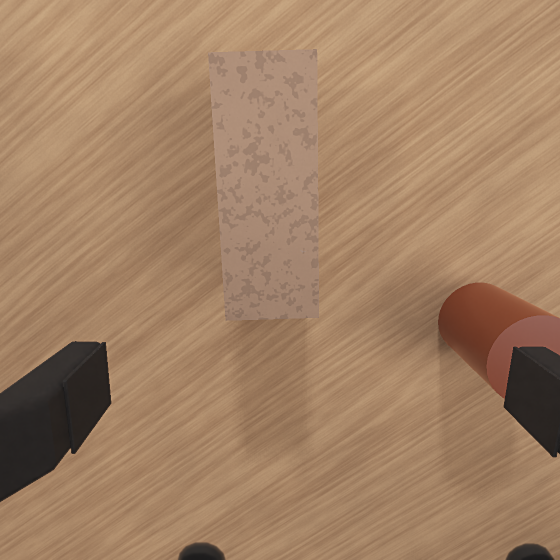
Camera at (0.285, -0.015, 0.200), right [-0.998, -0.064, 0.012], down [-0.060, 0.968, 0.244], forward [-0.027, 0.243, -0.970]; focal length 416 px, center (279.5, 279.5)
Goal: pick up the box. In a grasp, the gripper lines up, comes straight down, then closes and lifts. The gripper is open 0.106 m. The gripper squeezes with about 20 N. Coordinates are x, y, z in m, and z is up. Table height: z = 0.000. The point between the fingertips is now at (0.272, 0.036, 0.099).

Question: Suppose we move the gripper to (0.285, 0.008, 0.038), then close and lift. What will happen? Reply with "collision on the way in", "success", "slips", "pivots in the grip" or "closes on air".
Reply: success

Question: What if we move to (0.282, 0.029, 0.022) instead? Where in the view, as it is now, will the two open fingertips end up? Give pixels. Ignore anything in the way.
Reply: (154, 277) and (393, 281)

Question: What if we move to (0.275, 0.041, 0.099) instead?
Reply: (99, 391) and (494, 395)
